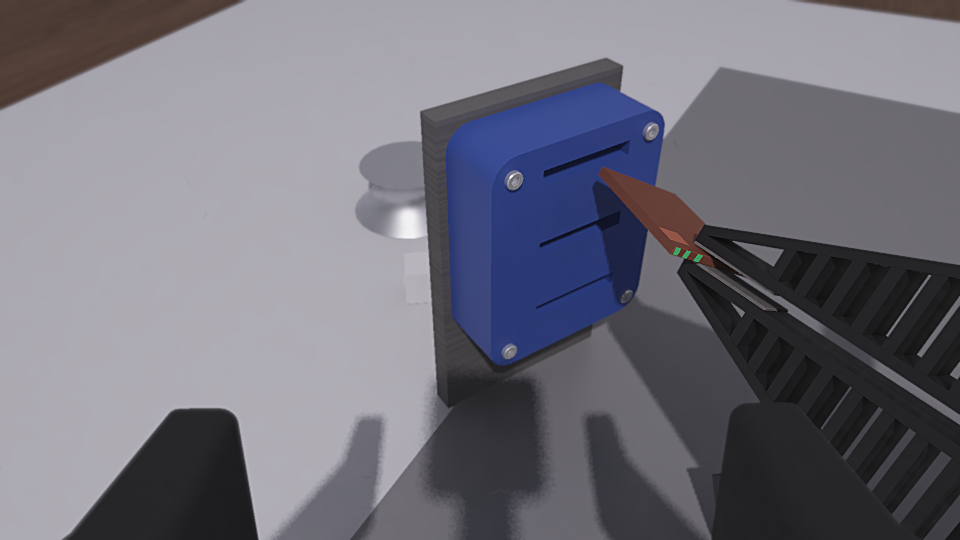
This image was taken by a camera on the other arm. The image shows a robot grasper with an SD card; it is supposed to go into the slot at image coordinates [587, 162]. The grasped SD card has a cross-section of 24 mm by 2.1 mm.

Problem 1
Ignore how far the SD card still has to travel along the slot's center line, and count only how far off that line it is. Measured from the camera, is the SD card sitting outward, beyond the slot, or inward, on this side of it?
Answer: Outward
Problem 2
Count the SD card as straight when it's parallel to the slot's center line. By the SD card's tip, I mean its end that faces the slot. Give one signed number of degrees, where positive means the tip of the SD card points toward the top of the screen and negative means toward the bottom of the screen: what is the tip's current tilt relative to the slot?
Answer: 10
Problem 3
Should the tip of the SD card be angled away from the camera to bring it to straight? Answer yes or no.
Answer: no
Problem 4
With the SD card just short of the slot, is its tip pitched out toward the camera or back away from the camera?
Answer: Back away from the camera
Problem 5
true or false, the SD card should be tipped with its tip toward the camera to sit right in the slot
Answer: true
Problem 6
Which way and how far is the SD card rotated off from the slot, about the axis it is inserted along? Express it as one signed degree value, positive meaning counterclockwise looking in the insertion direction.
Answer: -29°
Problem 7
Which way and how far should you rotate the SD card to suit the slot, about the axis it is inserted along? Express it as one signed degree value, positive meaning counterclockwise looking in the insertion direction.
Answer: +29°
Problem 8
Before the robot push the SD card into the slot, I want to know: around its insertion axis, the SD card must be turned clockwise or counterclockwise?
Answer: Counterclockwise
